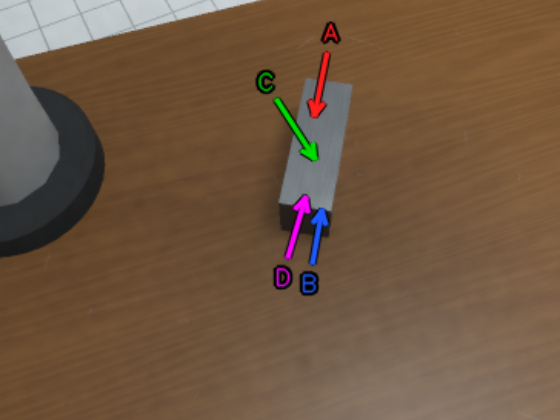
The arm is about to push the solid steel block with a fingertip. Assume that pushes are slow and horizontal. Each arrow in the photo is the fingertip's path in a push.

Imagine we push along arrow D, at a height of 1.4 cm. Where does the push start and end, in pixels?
From (288, 256) to (305, 198)

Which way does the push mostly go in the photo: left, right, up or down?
up

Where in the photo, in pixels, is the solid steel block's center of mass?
(317, 156)

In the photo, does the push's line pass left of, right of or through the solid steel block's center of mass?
Through it

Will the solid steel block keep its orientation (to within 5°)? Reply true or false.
true
